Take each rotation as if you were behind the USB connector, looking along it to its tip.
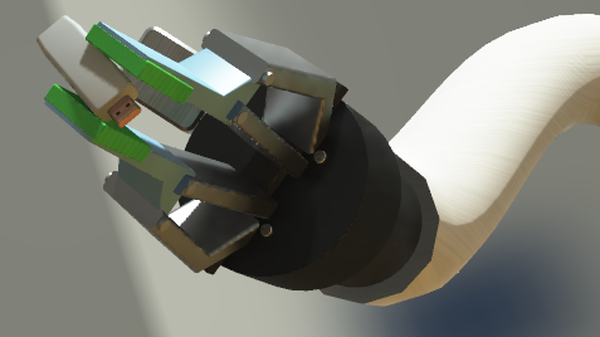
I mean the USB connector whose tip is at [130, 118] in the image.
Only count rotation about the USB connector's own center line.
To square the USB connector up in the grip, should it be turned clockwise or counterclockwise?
clockwise
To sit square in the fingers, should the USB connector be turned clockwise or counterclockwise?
clockwise
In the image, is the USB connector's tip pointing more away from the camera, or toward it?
toward
